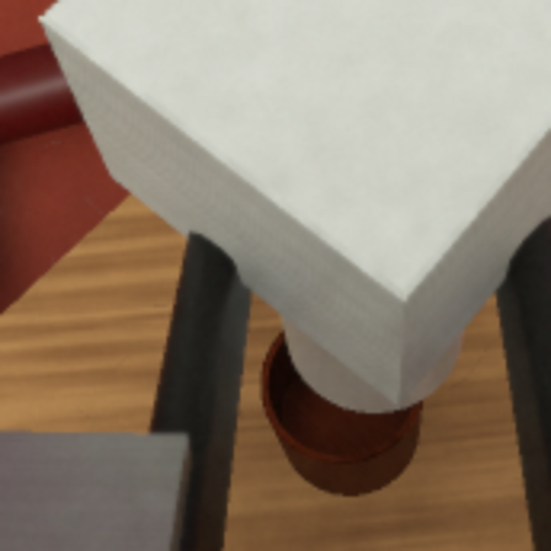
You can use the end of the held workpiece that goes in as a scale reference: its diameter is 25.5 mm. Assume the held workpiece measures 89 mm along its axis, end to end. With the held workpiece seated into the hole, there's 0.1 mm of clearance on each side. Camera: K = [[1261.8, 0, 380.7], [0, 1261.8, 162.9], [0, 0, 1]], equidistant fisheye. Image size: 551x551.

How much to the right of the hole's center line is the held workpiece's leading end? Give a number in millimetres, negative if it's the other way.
6.3
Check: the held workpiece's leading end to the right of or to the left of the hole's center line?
Right
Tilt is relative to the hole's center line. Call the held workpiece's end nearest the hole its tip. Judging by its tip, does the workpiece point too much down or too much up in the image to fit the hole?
down
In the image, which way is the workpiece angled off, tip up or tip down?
Tip down
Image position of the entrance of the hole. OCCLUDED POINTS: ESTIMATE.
[341, 382]
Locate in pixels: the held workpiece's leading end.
[374, 326]
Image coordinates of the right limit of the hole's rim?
[416, 382]
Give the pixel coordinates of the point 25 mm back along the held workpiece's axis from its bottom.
[373, 265]
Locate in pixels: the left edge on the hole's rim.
[267, 382]
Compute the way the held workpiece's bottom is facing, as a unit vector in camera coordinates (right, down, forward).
[0.00, 0.42, 0.91]
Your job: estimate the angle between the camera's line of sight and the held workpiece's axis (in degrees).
18
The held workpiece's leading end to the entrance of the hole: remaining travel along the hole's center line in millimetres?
Can't tell exactly from nearly end-on: probably 19 to 42 mm. A look from the side would settle it.
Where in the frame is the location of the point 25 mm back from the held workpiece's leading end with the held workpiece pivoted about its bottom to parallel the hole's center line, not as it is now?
[371, 273]
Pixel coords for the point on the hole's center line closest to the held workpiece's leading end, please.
[331, 322]
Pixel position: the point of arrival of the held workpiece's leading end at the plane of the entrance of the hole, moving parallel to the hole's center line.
[378, 386]
